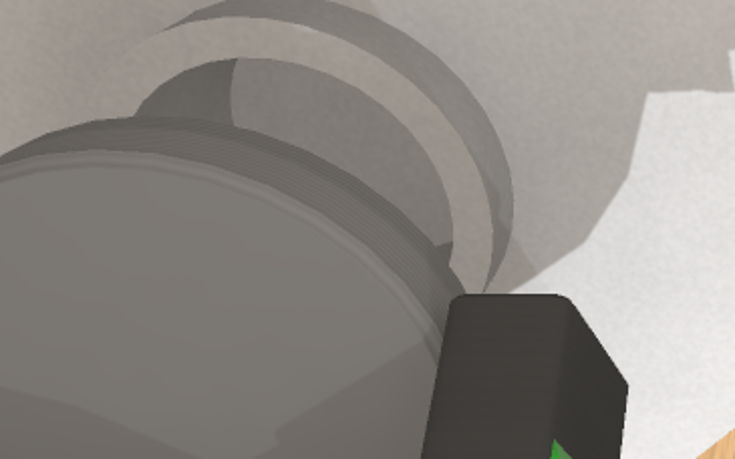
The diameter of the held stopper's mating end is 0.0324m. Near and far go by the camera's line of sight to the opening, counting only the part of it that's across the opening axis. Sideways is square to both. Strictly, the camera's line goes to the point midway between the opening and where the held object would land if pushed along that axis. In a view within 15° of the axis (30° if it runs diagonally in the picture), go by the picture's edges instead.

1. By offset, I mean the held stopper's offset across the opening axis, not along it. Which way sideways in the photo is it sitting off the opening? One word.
right
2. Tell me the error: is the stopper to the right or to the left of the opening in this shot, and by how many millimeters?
To the right, 5 millimeters
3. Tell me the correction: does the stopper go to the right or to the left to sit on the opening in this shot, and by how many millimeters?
To the left, 5 millimeters
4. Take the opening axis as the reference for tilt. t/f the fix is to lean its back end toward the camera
false
